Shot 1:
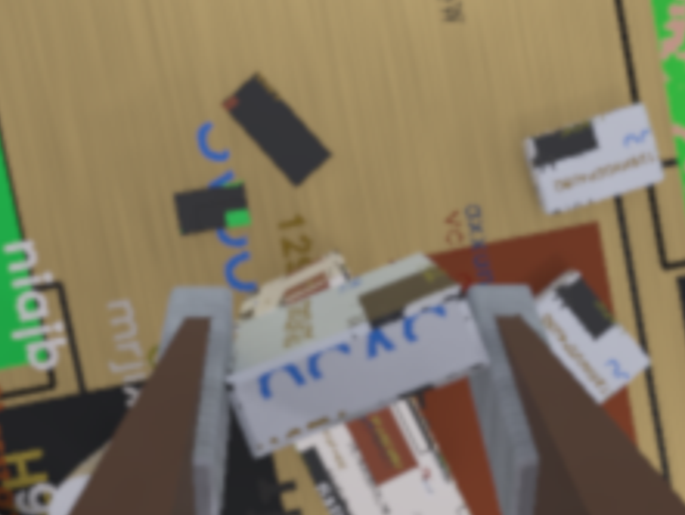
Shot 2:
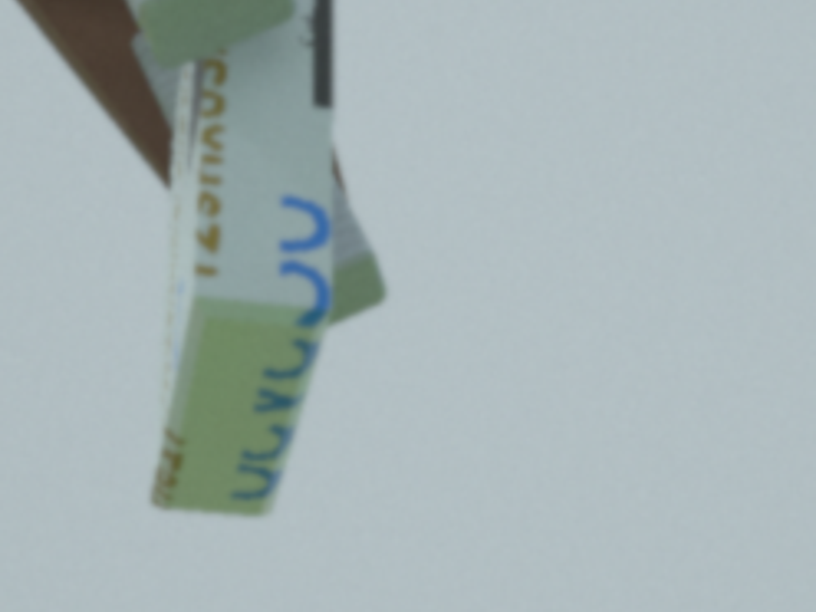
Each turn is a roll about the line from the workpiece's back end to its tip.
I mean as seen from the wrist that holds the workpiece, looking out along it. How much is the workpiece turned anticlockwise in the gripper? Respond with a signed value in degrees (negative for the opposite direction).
+21
